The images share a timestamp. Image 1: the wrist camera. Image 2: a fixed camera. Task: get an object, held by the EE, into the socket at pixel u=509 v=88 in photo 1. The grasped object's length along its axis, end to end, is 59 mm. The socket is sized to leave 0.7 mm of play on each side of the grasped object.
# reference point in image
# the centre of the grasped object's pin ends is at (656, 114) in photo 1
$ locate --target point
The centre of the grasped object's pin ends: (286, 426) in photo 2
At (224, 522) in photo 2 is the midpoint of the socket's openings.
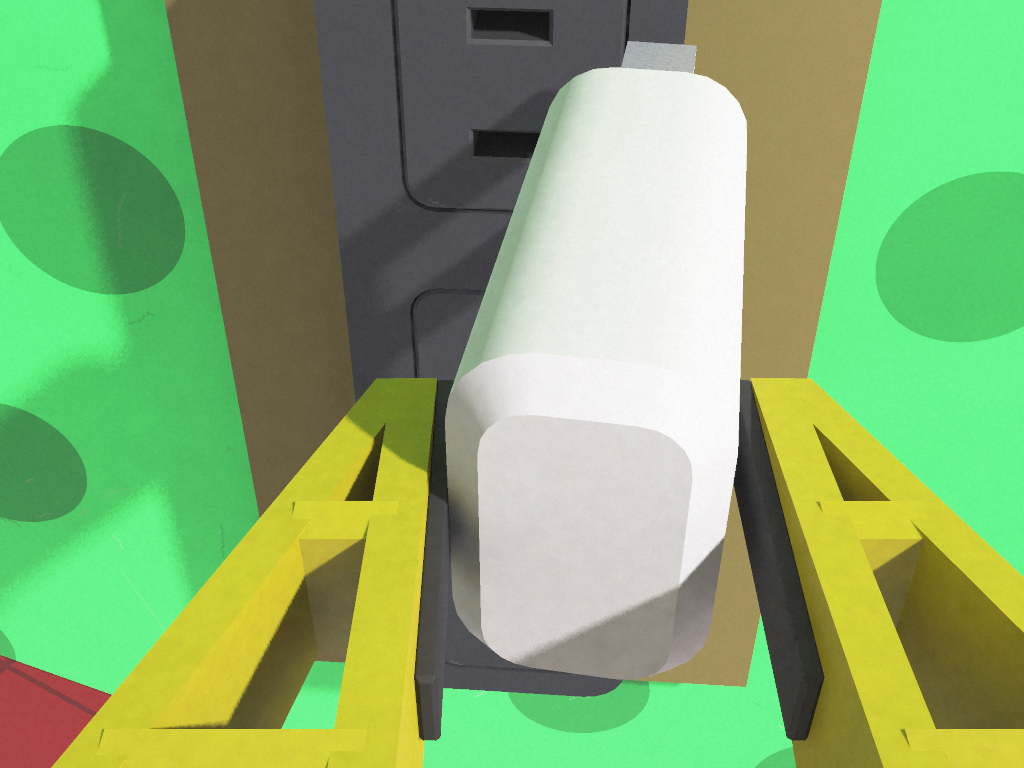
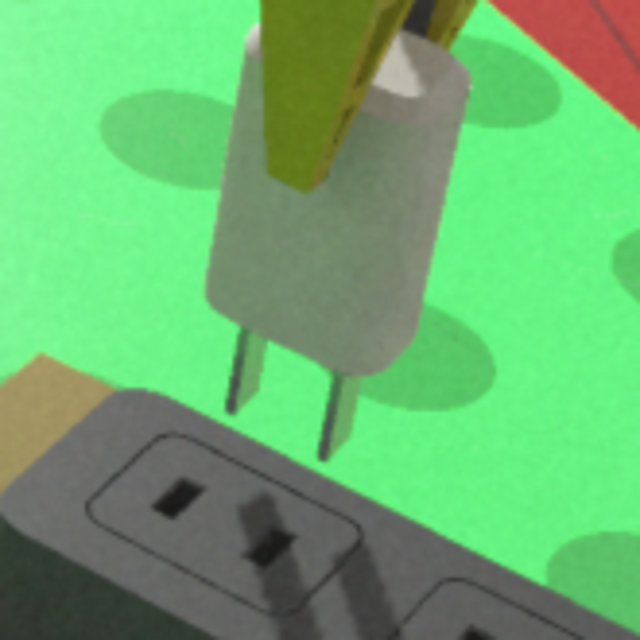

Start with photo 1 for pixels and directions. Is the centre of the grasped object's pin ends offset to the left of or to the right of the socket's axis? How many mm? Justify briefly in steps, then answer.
Leading end at (656, 114), socket at (509, 88)
Gap along the axis ≈ 5.9 mm
Pushed straight in, it lands at (655, 88)
Its miss has a component of 145.0 px right
Scale that way ≈ 10.02 px/mm
Offset = 145.0 / 10.02 = 14.5 mm
Answer: right, 14.5 mm
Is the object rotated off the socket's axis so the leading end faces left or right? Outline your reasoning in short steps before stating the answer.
Leading end at (656, 114)
50 mm back along its center line: (597, 454)
If it were straight, that would be at (675, 463)
The difference has a component of 78.6 px left
At about 16.25 px/mm, that's 78.6 / 16.25 = 4.8 mm
Its rear end leans asin(4.8 / 50) = 6° that way, so its leading end points right
Answer: right
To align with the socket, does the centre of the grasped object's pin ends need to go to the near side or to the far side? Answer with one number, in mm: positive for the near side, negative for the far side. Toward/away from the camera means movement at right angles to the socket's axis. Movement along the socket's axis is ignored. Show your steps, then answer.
Photo 1: leading end at (656, 114), socket at (509, 88)
Photo 2: leading end at (286, 426), socket at (224, 522)
Let g be the gap along the axis, d the offset away from photo 1's camera, and s the offset to the right in photo 1
s ≈ 14.5 mm
In photo 1 it looks -0.3 mm out along the axis: 0.41 g + 0.9 d - 0.13 s = -0.3
In photo 2 it looks 13.2 mm out along the axis: 0.78 g - 0.23 d + 0.58 s = 13.2
Solving: g = 5.9 mm, d = -0.9 mm
Answer: -0.9
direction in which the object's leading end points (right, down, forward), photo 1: [0.17, -0.60, 0.78]
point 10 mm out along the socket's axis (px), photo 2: (240, 457)
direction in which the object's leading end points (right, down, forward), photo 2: [-0.02, 0.81, 0.58]
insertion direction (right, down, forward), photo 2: [-0.08, 0.85, 0.52]
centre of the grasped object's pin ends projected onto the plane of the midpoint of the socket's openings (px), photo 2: (277, 464)
